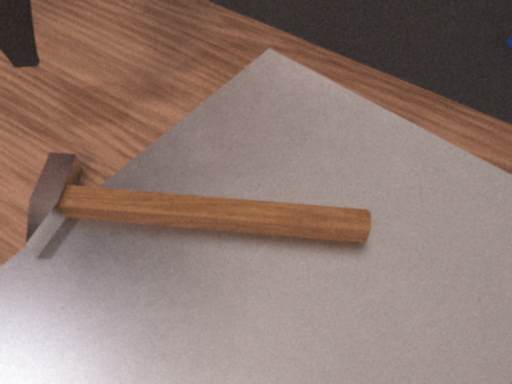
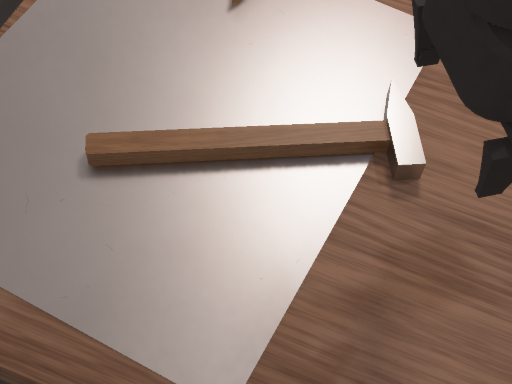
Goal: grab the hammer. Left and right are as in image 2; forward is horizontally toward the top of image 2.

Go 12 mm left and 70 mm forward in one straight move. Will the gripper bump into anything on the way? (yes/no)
no
